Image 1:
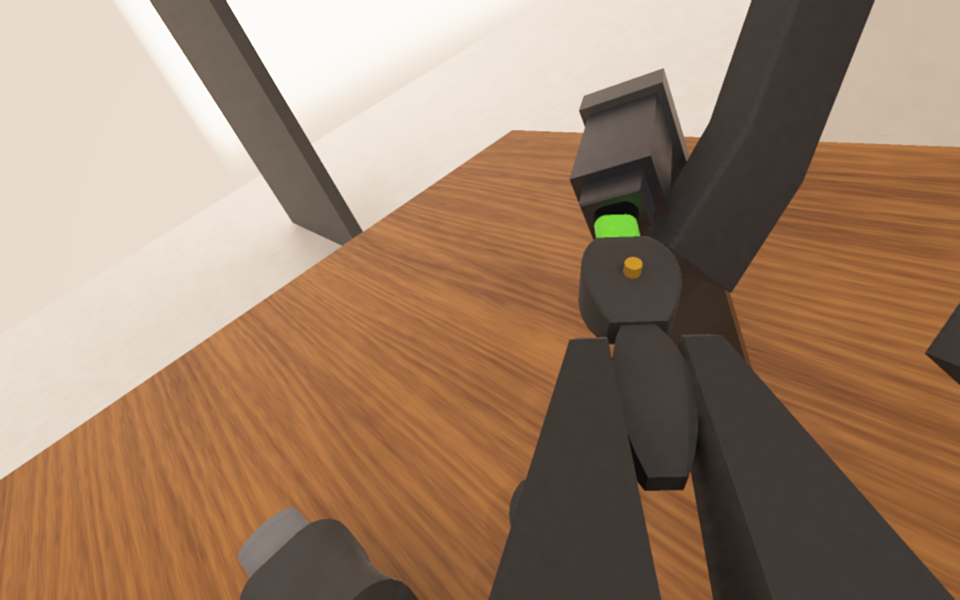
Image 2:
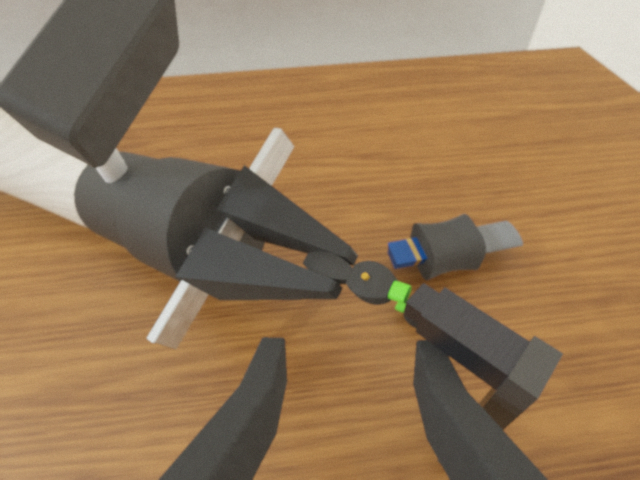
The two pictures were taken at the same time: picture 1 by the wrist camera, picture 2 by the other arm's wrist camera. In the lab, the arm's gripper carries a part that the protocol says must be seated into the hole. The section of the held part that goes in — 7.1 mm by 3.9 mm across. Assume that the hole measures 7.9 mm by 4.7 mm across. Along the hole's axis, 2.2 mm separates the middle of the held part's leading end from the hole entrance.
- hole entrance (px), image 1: [615, 215]
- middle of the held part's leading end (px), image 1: [615, 223]
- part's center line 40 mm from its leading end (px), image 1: [655, 429]
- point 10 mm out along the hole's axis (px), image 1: [610, 246]
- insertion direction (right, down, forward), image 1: [0.24, -0.59, 0.77]
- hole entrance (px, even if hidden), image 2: [412, 298]
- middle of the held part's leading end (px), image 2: [407, 294]
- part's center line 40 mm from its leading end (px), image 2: [320, 264]
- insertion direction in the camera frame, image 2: [0.73, 0.50, -0.46]
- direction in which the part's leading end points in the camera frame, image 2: [0.79, 0.23, -0.57]
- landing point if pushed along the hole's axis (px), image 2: [412, 298]
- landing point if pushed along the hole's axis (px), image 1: [616, 216]
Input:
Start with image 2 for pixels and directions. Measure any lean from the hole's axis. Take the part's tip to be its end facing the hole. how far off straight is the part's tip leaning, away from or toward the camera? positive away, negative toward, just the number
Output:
-9°
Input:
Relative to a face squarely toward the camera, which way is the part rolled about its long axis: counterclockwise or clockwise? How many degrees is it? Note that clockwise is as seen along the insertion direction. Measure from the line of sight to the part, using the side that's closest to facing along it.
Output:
counterclockwise, 14 deg
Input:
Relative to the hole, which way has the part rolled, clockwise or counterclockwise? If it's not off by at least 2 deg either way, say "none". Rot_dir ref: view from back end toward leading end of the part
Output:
clockwise
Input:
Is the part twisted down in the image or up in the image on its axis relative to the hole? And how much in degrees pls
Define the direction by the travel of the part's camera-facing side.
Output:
down, 23 deg
